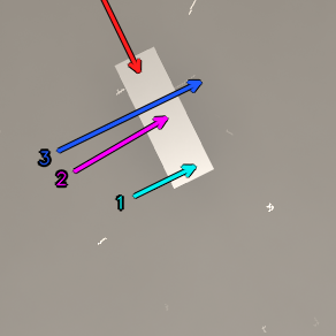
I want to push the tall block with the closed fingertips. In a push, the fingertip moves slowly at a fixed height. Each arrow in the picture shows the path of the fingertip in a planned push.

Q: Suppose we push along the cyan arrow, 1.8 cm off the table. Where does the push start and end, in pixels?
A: From (134, 195) to (193, 167)

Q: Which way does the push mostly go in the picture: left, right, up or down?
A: right

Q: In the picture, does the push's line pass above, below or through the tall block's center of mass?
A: Below it

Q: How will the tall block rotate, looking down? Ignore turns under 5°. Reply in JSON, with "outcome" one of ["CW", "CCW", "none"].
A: {"outcome": "CCW"}
